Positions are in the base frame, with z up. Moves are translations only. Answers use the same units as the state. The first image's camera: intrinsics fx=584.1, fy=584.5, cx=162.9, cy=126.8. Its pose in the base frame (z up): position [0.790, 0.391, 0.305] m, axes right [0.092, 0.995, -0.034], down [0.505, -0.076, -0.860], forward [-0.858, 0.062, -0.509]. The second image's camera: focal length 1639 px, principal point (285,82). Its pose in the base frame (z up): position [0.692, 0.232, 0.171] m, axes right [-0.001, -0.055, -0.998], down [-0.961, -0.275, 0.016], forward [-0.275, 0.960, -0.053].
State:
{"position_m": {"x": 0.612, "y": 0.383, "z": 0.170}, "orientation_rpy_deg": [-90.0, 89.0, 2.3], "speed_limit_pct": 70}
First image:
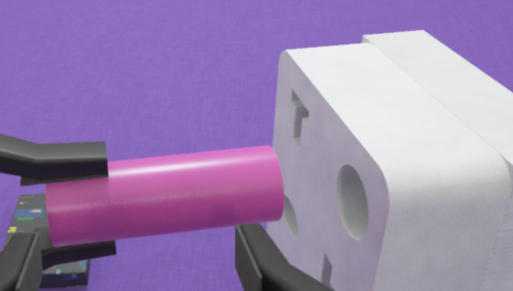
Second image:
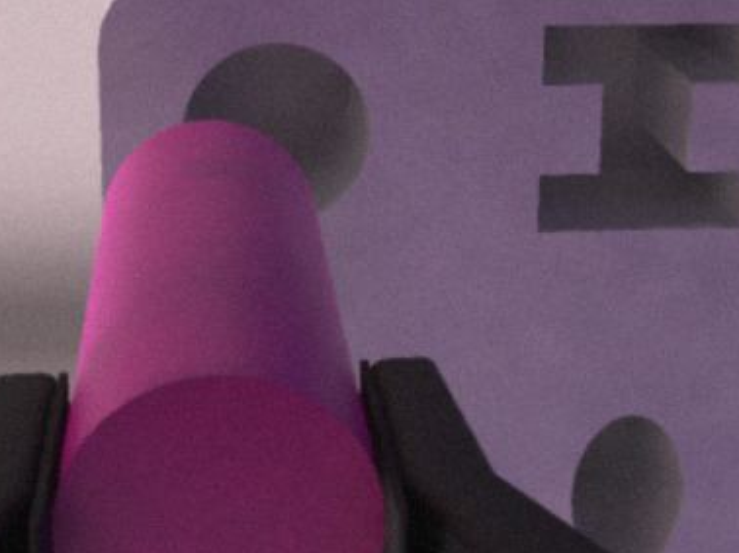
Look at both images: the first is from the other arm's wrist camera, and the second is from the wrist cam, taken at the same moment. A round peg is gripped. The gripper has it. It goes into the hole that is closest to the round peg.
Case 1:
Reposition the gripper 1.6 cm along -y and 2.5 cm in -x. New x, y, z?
{"x": 0.587, "y": 0.367, "z": 0.170}
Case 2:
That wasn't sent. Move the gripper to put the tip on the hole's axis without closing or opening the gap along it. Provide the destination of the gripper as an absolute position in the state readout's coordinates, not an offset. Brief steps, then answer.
Now at {"x": 0.612, "y": 0.383, "z": 0.170}
Move by {"x": 0.003, "y": 0.000, "z": -0.011}
x: 0.612 + 0.003 = 0.615
y: 0.383 + 0.000 = 0.383
z: 0.170 - 0.011 = 0.159
Final answer: {"x": 0.615, "y": 0.383, "z": 0.159}
